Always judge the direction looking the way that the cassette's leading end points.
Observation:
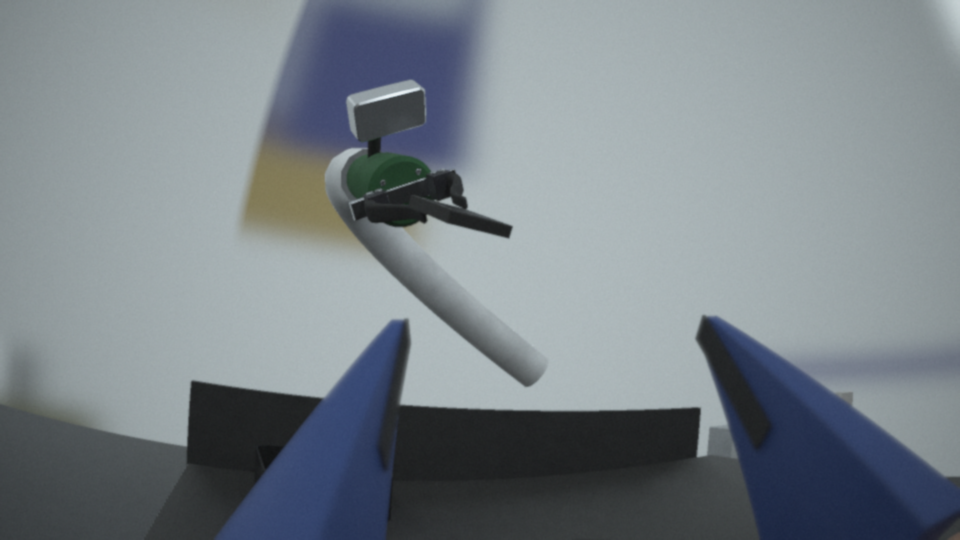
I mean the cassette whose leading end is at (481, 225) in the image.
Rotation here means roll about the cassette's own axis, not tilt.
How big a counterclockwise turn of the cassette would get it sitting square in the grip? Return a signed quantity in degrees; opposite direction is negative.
-31.6
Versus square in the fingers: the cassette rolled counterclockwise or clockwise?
Counterclockwise
